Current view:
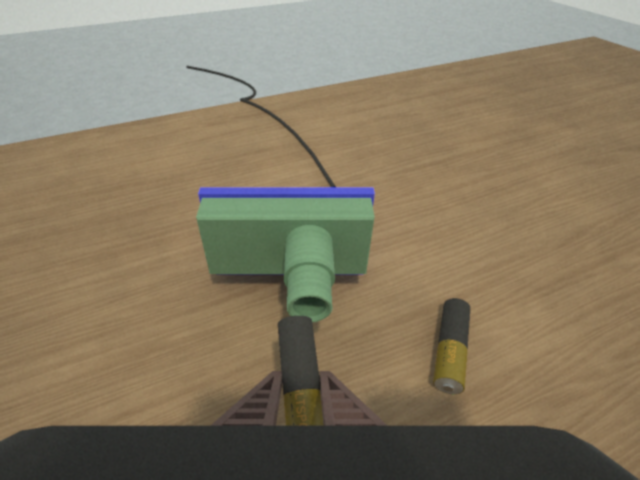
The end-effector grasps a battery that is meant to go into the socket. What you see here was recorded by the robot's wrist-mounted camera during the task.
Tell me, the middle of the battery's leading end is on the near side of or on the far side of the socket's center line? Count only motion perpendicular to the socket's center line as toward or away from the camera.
Near side
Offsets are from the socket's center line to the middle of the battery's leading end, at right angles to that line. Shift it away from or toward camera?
Away
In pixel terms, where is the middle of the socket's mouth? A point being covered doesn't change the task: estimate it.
[309, 309]
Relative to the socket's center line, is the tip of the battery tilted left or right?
Left
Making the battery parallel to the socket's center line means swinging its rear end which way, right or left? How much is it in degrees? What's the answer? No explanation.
Left, 7°
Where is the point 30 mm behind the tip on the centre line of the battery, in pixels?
[302, 398]
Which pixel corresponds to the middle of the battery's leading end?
[294, 321]
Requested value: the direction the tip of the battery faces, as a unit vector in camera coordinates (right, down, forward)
[-0.12, -0.84, 0.54]
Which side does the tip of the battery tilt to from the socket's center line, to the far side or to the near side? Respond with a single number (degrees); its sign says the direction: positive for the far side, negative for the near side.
-15
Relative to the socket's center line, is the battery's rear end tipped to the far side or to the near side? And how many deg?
Far side, 15°
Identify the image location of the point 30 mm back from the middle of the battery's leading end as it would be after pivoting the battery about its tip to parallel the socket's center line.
[292, 391]
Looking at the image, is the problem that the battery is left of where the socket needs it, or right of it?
It's left of it.
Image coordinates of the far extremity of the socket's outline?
[309, 319]
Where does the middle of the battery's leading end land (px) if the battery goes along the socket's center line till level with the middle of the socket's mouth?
[295, 299]
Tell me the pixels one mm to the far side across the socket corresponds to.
1.4
